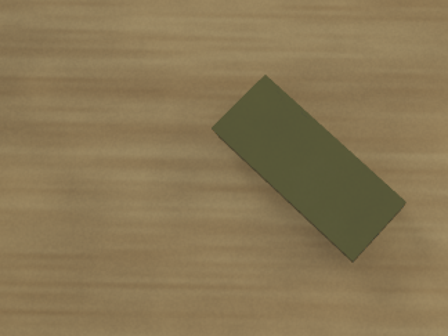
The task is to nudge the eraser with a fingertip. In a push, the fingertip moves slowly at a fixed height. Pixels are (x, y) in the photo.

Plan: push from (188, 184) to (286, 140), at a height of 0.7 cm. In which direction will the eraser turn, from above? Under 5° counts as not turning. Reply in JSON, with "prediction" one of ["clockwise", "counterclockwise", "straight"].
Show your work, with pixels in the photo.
In the photo, it goes mostly right.
The center of mass is at (309, 168).
The push's line passes above the center of mass.
Pushing right, above the center of mass, turns it clockwise.
Answer: {"prediction": "clockwise"}
